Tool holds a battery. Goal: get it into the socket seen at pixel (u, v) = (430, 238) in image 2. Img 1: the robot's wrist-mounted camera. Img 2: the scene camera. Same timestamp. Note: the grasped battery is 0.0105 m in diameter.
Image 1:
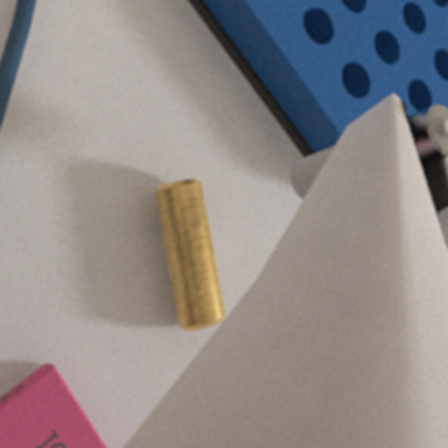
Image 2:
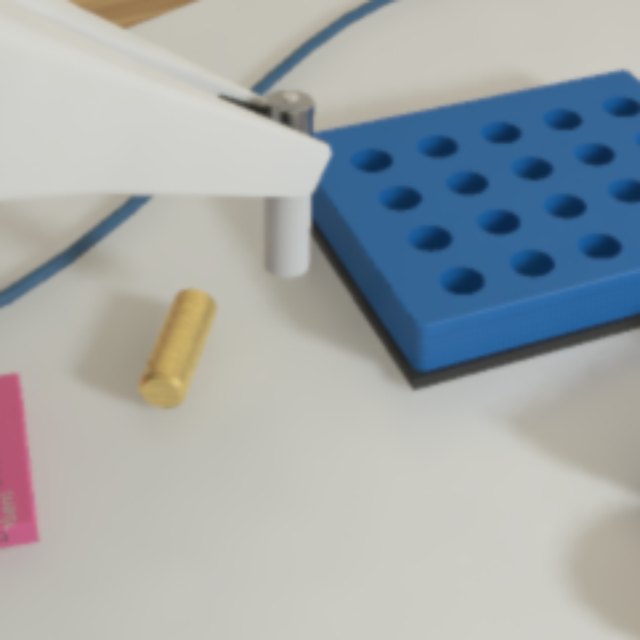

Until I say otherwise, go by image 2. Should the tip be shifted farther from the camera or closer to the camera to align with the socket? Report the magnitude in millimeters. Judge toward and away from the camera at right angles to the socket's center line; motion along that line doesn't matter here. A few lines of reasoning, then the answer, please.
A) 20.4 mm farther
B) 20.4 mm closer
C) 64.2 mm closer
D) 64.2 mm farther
Image 2: tip at (286, 266), socket at (430, 238)
Image 1: tip at (306, 180), socket at (356, 79)
Let g be the gap along the axis, d the offset away from image 2's camera, and s the offset to the right in image 2
s ≈ -34.9 mm
In image 2 it looks -7.5 mm out along the axis: 0.81 g + 0.58 d + 0.03 s = -7.5
In image 1 it looks 18.3 mm across the axis (down is positive): -1.0 d + 0.06 s = 18.3
Solving: g = 6.6 mm, d = -20.4 mm
Answer: A
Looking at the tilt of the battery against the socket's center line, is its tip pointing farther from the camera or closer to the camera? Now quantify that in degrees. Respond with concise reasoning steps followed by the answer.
Tip at (286, 266)
30 mm back along its center line: (289, 155)
If it were straight, that would be at (281, 159)
The difference has a component of 4.7 px farther from the camera
At about 2.43 px/mm, that's 4.7 / 2.43 = 1.9 mm
Its tail end leans asin(1.9 / 30) = 4° that way, so its tip points closer to the camera
Answer: 4 deg closer
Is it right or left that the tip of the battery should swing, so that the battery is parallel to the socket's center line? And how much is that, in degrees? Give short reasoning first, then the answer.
Tip at (286, 266)
30 mm back along its center line: (289, 155)
If it were straight, that would be at (281, 159)
The difference has a component of 7.7 px right
At about 4.49 px/mm, that's 7.7 / 4.49 = 1.7 mm
Its tail end leans asin(1.7 / 30) = 3° that way, so its tip points left
Answer: 3 deg right
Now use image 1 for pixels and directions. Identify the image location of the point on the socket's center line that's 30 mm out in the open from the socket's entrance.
(434, 48)
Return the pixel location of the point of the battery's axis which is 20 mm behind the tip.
(362, 160)
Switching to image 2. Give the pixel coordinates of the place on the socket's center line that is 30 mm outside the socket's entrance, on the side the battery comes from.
(432, 136)
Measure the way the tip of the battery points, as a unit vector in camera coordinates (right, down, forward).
[-0.12, 0.82, 0.56]
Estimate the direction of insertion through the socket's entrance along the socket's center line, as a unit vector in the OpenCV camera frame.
[-0.07, 0.78, 0.62]
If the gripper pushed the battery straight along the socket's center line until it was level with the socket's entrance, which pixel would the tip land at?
(287, 289)
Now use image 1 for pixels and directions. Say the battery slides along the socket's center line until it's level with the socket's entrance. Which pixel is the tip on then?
(290, 184)
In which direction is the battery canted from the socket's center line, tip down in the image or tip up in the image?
down
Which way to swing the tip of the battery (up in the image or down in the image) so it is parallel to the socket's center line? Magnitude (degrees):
4 deg up
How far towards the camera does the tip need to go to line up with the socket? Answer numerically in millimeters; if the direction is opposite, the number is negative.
-34.5
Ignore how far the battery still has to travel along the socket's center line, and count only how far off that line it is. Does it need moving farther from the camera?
Yes.
